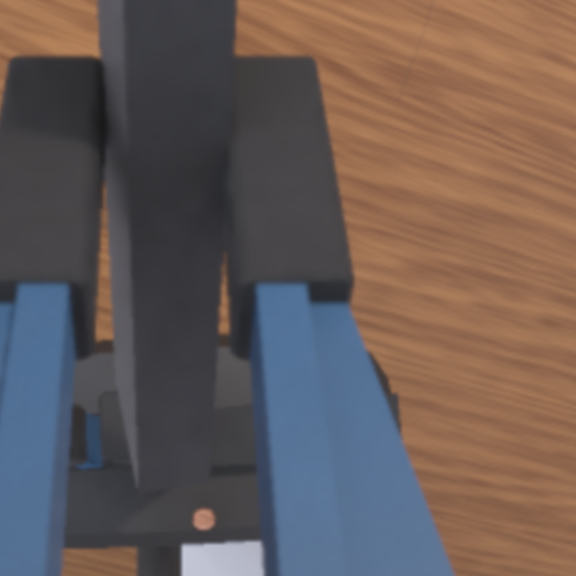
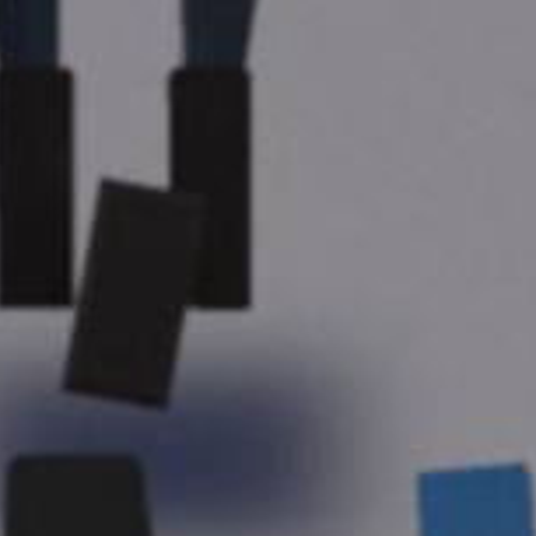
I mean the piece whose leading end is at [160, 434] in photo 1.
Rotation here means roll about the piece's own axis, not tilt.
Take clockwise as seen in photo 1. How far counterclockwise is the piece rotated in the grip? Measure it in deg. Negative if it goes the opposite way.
11

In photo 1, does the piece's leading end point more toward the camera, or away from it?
away

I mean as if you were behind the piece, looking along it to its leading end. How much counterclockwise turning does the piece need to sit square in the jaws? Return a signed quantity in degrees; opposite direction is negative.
-11

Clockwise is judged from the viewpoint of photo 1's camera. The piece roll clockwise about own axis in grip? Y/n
no

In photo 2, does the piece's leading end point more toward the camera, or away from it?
toward
